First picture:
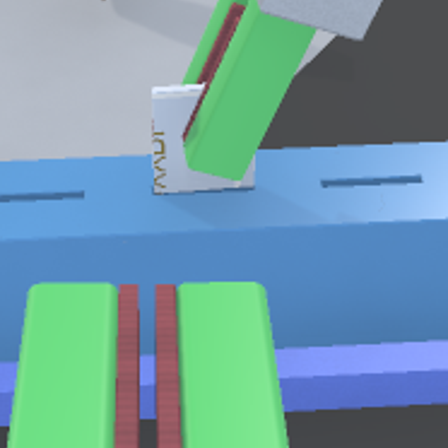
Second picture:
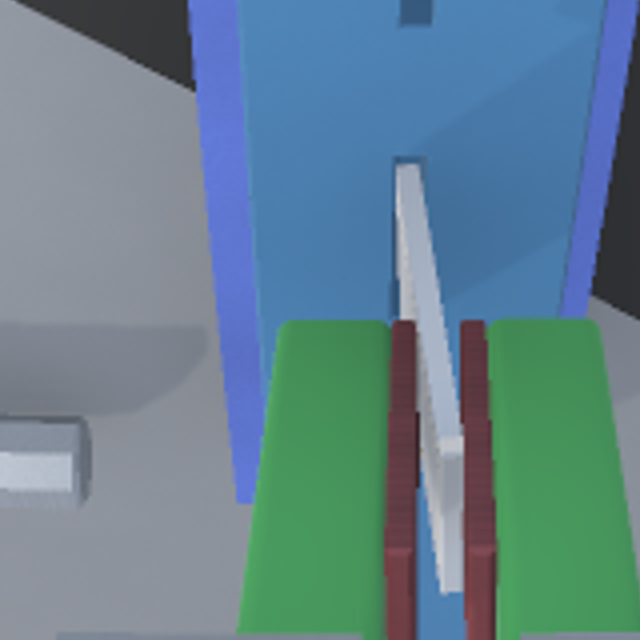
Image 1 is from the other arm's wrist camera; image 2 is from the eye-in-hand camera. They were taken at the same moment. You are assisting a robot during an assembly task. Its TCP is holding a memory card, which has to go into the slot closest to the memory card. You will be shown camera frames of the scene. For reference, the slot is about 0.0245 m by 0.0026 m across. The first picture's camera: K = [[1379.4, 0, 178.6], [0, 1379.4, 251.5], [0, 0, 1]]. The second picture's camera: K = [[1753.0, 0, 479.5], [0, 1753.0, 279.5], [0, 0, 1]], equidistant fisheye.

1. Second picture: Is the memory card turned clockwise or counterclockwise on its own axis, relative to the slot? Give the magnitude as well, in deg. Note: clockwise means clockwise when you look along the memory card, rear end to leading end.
Counterclockwise, 2°

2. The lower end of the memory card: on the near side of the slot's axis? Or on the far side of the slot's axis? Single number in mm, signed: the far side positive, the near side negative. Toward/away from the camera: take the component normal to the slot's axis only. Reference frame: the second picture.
0

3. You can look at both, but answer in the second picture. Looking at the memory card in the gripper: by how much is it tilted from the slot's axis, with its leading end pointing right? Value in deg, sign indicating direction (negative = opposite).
-7

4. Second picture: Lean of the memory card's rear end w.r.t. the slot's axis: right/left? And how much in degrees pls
Right, 7°
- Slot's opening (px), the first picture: (203, 188)
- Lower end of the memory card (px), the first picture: (204, 187)
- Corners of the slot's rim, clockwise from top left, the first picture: (152, 187), (253, 183), (254, 189), (152, 194)
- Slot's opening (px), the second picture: (408, 243)
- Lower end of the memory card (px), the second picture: (408, 245)
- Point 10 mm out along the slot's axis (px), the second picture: (407, 325)
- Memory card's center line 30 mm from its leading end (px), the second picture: (449, 509)
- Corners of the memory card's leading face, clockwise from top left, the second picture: (395, 164), (417, 162), (420, 317), (400, 320)
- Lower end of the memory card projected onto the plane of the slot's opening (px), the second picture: (408, 242)
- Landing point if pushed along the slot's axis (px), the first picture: (204, 188)
